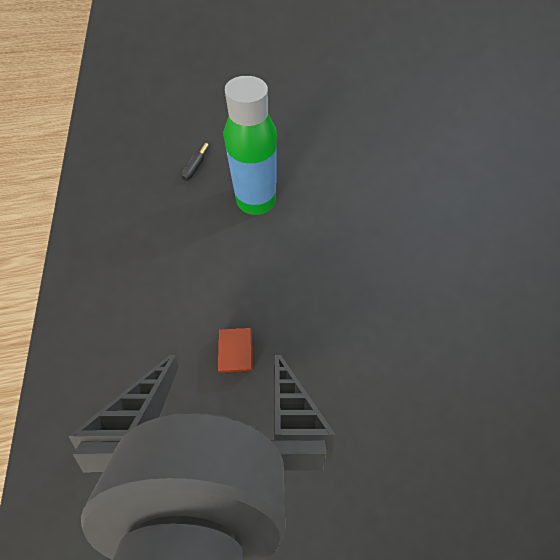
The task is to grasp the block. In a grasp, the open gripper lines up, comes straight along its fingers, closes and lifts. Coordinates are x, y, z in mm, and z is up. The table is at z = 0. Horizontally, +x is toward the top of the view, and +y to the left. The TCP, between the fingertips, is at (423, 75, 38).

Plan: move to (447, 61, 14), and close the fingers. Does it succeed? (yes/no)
yes

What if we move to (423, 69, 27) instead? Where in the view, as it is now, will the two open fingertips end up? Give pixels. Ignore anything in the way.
(191, 363) and (282, 363)

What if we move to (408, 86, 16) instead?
(169, 386) and (258, 385)

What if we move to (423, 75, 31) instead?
(180, 362) and (274, 362)
